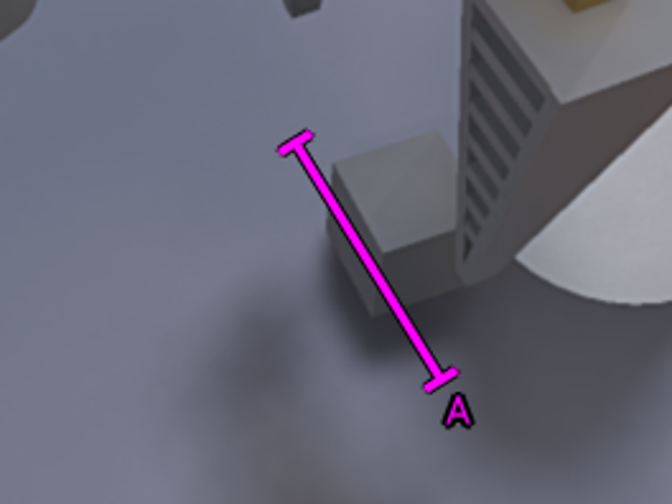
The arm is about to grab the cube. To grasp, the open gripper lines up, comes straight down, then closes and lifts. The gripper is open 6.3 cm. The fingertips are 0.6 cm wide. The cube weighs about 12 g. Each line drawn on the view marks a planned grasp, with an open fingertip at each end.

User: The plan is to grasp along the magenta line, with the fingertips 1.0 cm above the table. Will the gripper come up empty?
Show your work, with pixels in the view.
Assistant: Open fingertips: (295, 142) and (440, 379)
Way in: clear.
The fingers overlap it by 1.4 cm from their tips.
Width at the pads: 2.3 cm
Once gripped, the pads press on it head-on.
Weight: about 12 g
Center of mass: (405, 223), 1.1 cm horizontally from the middle of where it's gripped
The pads can hold that.
Answer: No
